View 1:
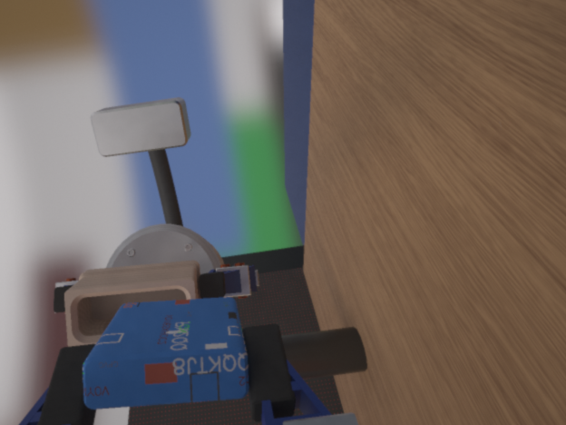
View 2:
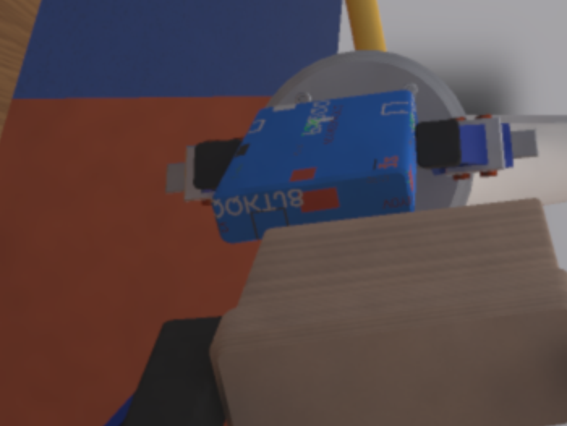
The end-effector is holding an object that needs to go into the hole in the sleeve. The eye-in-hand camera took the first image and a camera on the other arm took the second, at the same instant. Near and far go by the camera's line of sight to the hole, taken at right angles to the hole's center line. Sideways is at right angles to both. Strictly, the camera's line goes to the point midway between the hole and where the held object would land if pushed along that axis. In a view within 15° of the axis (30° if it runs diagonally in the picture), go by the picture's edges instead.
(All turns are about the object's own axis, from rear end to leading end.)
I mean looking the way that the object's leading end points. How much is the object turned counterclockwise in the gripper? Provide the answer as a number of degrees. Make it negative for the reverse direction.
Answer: -3

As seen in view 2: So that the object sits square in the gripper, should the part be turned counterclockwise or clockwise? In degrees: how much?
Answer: Clockwise, 3 deg

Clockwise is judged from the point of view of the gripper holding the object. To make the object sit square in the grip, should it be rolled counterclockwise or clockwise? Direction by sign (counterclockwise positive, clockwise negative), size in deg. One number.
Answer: 3

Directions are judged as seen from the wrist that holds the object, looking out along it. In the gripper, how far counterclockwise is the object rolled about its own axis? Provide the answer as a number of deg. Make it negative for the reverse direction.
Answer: -3
